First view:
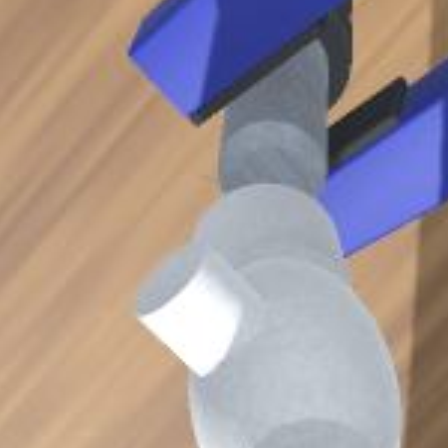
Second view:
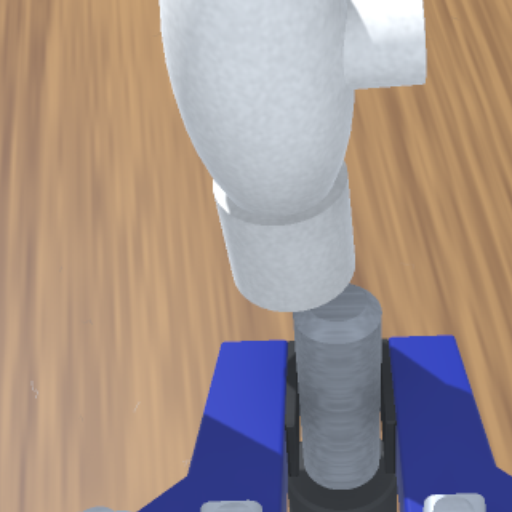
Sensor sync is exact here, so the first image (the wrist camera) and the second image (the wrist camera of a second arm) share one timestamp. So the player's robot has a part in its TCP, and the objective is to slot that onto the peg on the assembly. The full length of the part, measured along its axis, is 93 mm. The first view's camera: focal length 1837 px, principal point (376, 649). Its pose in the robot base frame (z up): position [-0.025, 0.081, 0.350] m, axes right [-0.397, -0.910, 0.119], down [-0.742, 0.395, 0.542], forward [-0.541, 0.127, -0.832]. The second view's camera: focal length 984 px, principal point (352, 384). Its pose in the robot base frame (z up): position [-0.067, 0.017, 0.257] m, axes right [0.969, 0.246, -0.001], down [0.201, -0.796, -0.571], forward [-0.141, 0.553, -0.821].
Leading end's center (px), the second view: (294, 267)
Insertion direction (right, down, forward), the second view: [0.01, 0.68, 0.73]
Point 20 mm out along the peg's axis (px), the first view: (265, 265)
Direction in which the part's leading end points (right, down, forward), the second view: [0.06, 0.59, 0.80]
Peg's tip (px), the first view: (271, 180)
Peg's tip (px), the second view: (337, 301)

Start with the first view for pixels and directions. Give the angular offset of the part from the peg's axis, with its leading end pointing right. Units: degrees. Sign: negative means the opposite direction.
-7

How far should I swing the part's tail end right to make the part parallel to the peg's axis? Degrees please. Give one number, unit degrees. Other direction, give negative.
-7

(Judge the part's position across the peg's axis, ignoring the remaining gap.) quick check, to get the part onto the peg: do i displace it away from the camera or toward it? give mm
toward the camera, 8.0 mm

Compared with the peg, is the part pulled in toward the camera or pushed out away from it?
Pushed out
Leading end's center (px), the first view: (265, 252)
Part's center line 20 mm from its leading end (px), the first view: (282, 337)
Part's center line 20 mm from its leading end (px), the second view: (275, 148)
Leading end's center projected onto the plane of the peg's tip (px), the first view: (265, 248)
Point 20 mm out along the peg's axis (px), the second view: (333, 171)
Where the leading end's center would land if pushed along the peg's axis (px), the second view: (294, 273)

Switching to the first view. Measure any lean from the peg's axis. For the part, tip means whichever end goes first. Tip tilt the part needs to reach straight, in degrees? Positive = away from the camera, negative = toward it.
-2°

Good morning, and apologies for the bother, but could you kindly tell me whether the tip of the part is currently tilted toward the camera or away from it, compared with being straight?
Away

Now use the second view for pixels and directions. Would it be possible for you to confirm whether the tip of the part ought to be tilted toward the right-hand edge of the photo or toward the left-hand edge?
It ought to be tilted toward the left-hand edge.

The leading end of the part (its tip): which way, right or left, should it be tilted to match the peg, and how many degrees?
Left, 3°

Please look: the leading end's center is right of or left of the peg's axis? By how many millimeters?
5.4 mm left

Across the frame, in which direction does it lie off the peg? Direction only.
left
